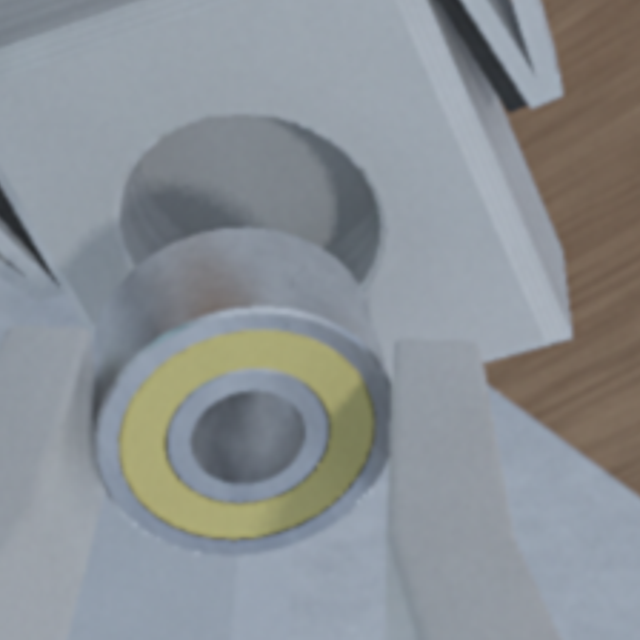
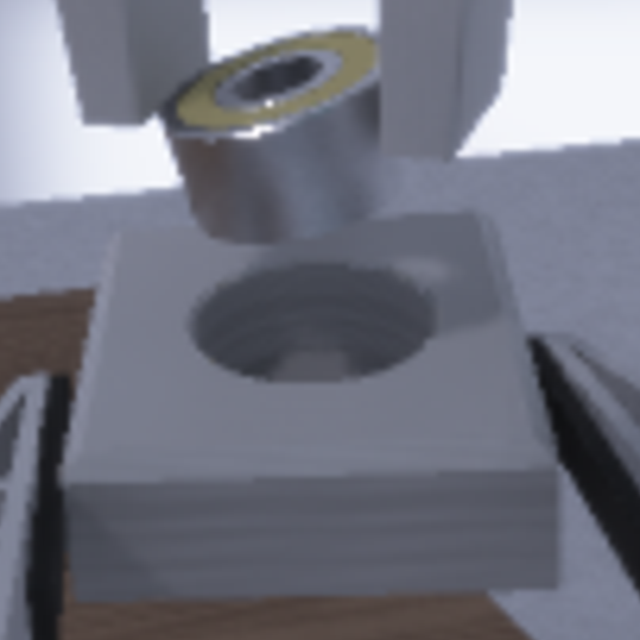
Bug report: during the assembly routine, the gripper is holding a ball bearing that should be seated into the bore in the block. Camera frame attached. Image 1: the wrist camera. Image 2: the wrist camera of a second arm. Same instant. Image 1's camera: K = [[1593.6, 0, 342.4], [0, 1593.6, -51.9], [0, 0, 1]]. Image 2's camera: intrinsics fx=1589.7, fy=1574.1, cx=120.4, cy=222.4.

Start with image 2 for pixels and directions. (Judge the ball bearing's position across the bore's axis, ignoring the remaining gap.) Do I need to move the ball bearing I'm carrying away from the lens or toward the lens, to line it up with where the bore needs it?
I need to move it toward the lens.
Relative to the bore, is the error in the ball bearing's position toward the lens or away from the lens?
Away from the lens
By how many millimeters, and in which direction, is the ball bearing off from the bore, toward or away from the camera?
1.9 mm away from the camera
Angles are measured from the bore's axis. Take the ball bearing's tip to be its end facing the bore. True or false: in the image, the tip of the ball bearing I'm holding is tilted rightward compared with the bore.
True
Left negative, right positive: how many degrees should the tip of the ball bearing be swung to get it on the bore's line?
-13°
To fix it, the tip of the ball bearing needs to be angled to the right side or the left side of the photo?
It needs to be angled to the left side.
